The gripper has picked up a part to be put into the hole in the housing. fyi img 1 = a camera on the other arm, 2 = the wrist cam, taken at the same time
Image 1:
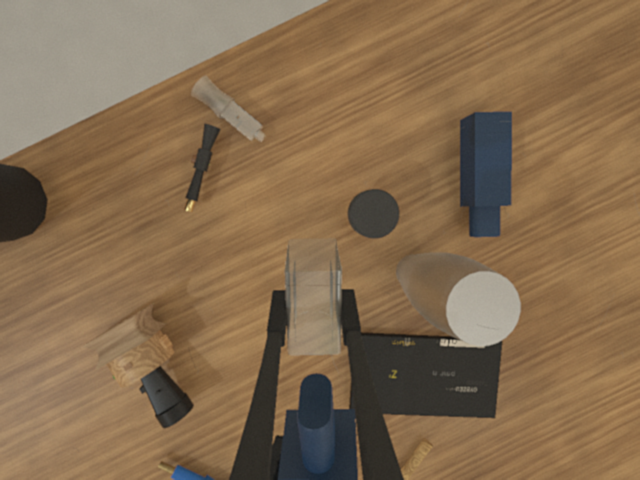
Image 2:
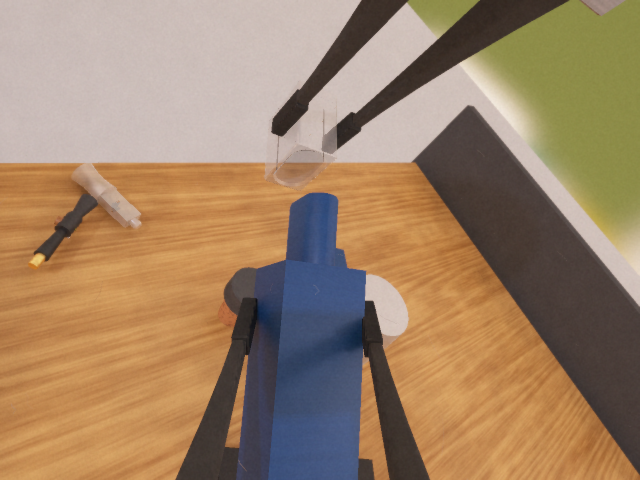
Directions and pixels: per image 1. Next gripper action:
Swing the part's back end 3° left and 11° closer to the camera, pivoting on its tip. Turn it 4° clockwise, as seen from its back end. Shift the part 12.0 mm farther from the camera. Then slide it straight in.
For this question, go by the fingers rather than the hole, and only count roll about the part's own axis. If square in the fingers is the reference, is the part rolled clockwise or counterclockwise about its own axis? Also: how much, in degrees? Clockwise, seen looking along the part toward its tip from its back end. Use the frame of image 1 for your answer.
25° clockwise
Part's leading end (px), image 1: (315, 399)
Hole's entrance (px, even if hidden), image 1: (313, 330)
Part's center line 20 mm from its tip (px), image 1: (318, 435)
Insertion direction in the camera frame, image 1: [-0.01, -0.94, -0.33]
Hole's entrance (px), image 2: (299, 169)
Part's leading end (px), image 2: (313, 201)
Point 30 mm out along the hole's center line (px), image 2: (296, 239)
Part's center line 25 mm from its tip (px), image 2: (308, 272)
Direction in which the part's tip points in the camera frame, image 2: [0.07, -0.98, 0.21]
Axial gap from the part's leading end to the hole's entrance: 19.8 mm
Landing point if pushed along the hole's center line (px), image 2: (314, 154)
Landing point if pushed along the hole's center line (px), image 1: (314, 350)
